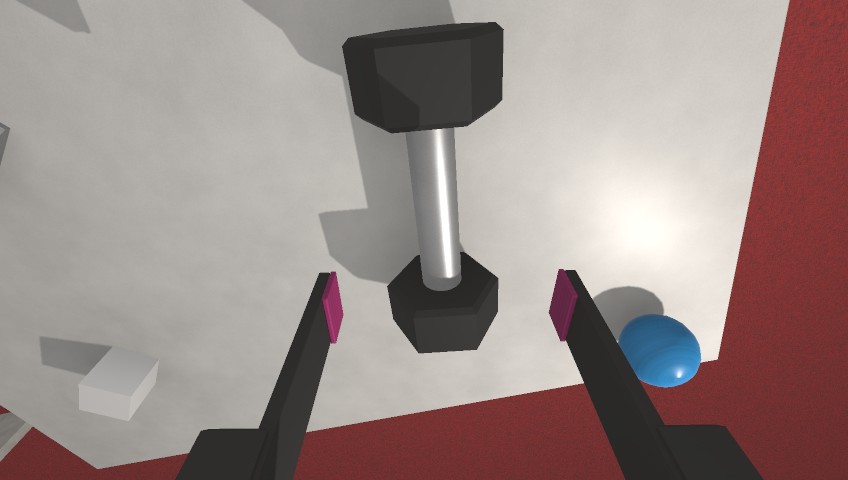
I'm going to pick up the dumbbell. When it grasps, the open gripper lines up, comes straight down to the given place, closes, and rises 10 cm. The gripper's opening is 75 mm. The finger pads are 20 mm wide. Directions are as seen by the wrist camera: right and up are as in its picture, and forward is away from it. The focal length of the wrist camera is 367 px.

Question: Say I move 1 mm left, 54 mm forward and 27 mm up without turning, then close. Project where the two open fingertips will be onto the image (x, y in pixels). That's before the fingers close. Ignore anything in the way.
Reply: (363, 224) and (514, 222)

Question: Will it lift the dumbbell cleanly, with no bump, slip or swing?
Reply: No

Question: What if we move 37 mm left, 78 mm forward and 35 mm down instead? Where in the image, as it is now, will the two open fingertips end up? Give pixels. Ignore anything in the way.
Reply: (306, 335) and (439, 334)

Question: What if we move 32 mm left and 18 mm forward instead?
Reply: (270, 287) and (457, 285)
